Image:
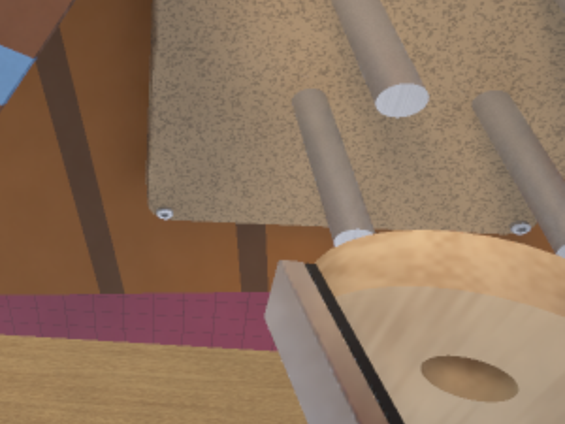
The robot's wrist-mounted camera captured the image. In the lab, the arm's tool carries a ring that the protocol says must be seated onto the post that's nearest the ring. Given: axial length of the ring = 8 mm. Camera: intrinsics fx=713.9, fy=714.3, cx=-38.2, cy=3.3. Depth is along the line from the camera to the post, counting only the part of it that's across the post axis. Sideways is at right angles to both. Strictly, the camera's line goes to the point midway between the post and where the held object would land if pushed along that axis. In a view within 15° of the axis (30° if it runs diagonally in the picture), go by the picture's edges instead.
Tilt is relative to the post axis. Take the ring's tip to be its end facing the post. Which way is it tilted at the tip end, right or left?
right
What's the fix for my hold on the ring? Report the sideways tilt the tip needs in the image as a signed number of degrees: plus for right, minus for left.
-16°
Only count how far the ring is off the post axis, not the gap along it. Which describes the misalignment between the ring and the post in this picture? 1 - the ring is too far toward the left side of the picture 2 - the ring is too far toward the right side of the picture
1
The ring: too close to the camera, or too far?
Too close
